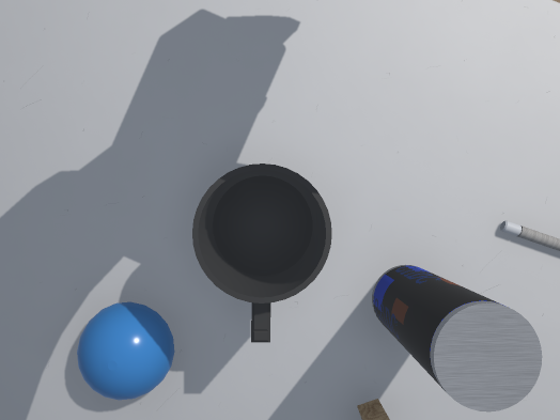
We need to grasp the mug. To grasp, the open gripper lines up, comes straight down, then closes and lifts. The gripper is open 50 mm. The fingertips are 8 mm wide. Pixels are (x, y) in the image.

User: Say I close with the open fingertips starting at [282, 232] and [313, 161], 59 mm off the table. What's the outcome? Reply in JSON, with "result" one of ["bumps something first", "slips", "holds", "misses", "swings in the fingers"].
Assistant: {"result": "holds"}
